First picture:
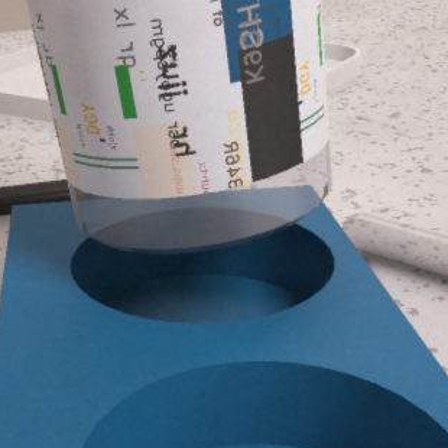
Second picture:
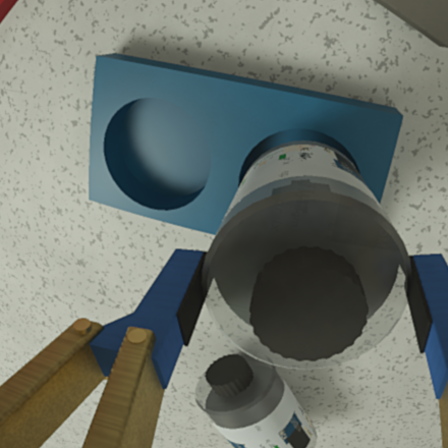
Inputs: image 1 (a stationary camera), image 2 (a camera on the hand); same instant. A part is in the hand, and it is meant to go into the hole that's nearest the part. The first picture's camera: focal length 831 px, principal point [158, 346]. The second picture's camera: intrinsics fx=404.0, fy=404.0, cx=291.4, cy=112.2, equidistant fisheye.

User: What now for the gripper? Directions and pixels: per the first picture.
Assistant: Tilt the part's back end 7° right, pivoting on its leading end. Move the part 2.4 mm to the near side. Then slide it straight in.
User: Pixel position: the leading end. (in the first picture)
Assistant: [202, 202]
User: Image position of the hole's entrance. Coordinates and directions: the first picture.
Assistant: [201, 257]
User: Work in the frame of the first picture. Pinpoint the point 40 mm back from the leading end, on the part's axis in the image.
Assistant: [177, 26]
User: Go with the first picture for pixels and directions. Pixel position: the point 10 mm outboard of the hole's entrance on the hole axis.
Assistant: [201, 219]
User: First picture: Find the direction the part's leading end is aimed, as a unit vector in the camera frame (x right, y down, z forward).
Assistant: [0.16, 0.85, 0.50]
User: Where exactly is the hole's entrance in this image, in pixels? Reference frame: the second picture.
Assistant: [299, 188]
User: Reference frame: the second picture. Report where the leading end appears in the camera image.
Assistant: [302, 201]
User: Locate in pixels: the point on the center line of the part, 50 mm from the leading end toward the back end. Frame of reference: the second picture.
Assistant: [304, 242]
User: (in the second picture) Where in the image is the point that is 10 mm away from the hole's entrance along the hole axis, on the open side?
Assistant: [298, 196]
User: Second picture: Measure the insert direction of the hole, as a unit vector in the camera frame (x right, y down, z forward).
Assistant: [0.07, -0.20, 0.98]
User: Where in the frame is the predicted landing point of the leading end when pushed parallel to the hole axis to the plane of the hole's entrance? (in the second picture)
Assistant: [303, 191]
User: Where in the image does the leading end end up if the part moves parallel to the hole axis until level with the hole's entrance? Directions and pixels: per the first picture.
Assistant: [203, 253]
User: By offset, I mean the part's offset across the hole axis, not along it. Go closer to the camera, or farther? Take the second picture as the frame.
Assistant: Closer.
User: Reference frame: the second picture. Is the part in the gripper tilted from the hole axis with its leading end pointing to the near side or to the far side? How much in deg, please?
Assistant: far side, 7°
